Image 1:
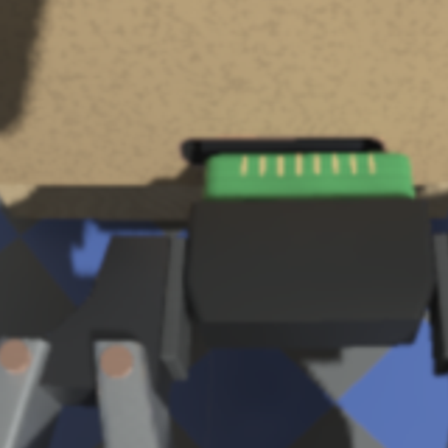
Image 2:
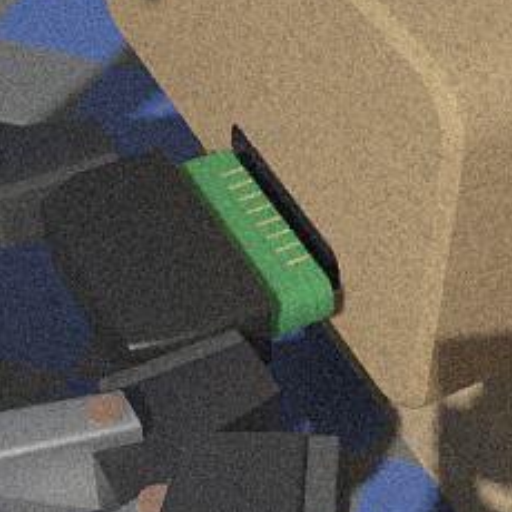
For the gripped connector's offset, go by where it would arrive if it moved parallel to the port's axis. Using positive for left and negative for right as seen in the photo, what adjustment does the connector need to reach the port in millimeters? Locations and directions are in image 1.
+4.4 mm
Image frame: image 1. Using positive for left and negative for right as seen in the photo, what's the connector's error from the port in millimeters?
-4.4 mm
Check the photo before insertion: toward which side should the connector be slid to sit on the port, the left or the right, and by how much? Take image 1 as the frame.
The left, 4.4 mm
